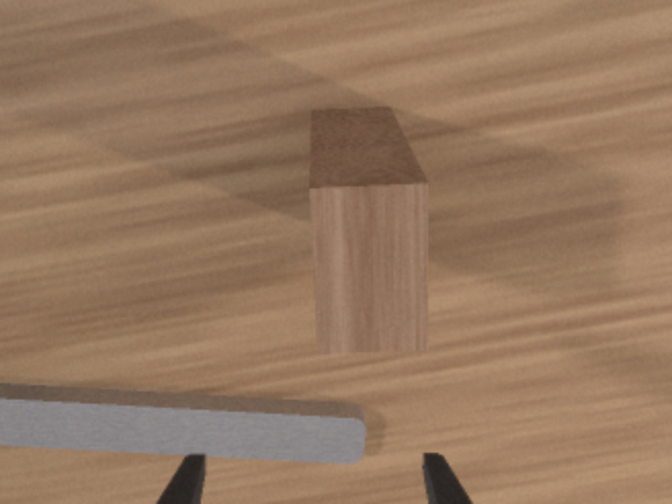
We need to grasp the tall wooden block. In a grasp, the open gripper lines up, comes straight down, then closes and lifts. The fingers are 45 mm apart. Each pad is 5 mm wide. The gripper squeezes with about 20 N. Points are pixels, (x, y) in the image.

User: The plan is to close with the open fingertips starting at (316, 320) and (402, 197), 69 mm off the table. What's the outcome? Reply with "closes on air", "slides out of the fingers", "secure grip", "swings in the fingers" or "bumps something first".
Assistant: bumps something first
